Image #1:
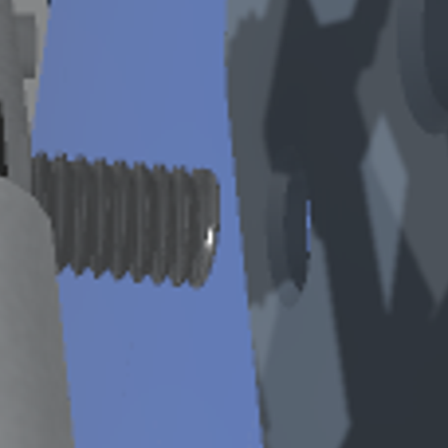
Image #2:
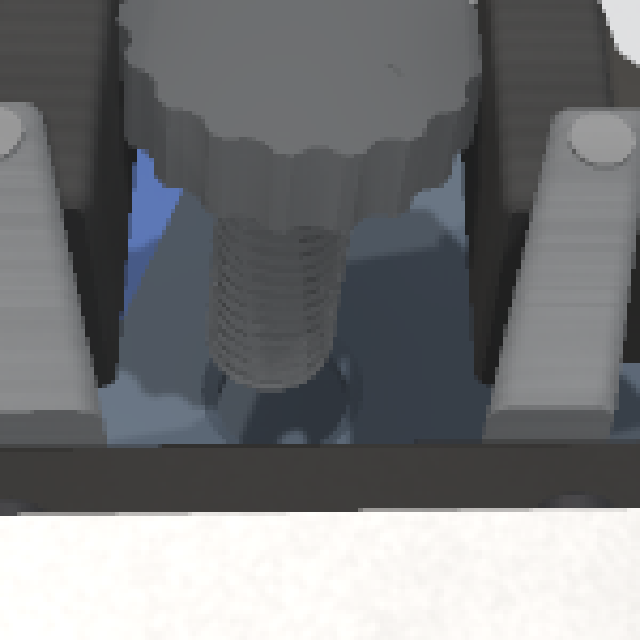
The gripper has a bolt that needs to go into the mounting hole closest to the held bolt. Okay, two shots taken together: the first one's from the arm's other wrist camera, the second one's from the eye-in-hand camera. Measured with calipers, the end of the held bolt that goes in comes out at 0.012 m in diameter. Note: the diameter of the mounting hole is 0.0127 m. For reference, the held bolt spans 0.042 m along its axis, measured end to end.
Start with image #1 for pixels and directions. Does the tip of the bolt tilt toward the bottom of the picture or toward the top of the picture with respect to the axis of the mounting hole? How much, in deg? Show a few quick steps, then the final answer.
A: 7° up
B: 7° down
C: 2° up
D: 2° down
Tip at (206, 229)
10 mm back along its center line: (103, 218)
If it were straight, that would be at (103, 230)
The difference has a component of 12.4 px toward the top of the picture
At about 10.46 px/mm, that's 12.4 / 10.46 = 1.2 mm
Its rear end leans asin(1.2 / 10) = 7° that way, so its tip points toward the bottom of the picture
Final answer: B
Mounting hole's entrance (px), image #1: (287, 226)
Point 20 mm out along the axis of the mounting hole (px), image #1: (79, 228)
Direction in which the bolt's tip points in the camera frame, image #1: [0.99, 0.11, 0.08]
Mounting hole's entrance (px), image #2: (282, 388)
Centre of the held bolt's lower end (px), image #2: (269, 341)
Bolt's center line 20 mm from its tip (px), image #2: (285, 202)
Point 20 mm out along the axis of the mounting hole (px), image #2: (282, 275)
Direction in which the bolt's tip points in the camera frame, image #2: [-0.16, 0.69, 0.70]
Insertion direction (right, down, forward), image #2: [-0.09, 0.63, 0.78]
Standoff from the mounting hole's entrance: 7.5 mm
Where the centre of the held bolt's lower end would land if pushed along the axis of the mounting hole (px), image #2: (269, 381)
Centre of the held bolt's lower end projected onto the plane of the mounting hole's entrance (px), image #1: (283, 228)

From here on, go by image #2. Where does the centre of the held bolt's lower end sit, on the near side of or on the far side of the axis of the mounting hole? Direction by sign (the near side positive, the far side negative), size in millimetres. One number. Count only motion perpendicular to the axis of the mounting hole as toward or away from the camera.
-0.7

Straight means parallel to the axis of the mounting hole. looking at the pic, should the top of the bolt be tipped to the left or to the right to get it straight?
left

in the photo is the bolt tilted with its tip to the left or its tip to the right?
left
